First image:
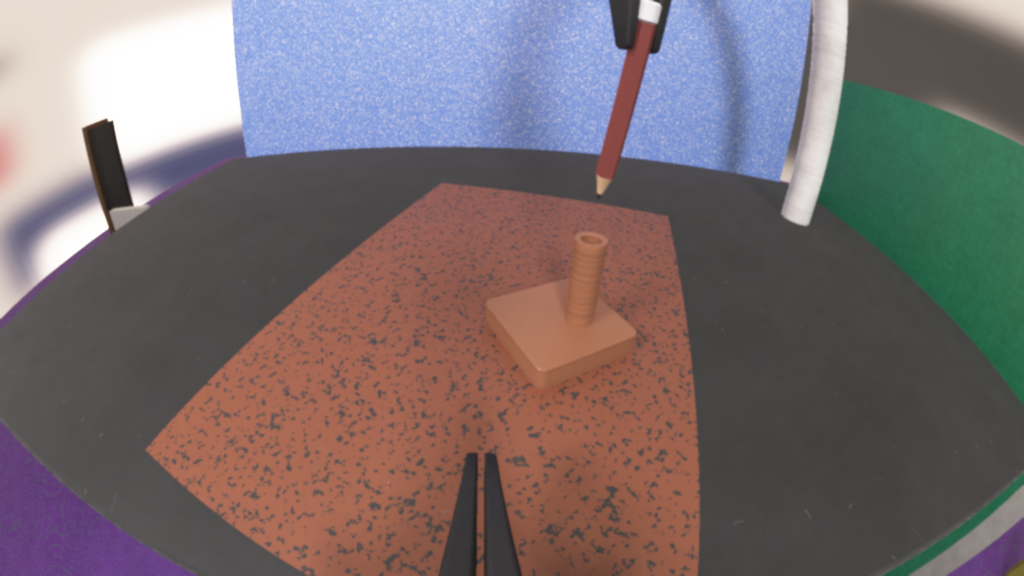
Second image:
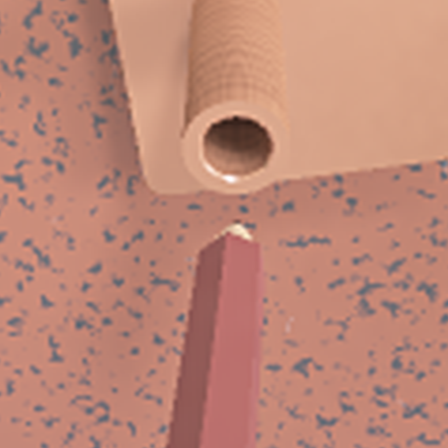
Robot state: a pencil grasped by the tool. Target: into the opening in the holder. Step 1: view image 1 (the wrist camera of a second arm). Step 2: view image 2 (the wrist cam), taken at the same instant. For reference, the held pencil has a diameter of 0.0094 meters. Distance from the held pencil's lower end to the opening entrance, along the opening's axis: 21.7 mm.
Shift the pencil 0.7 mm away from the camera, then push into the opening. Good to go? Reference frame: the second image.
Not yet. Swing the pencil's back end 3° right and 10° away from the camera, pivoting on its leading end. Then make that move, and slide it straight in.
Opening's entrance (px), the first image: [591, 239]
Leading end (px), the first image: [598, 198]
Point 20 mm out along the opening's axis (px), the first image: [596, 201]
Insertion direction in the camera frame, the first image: [-0.04, 0.83, 0.55]
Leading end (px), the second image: [236, 223]
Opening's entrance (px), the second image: [236, 148]
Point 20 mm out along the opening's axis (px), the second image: [236, 220]
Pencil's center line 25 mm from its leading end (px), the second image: [227, 307]
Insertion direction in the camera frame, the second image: [-0.05, -0.37, 0.93]
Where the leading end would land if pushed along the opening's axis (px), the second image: [236, 144]
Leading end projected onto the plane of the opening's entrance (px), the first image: [592, 239]
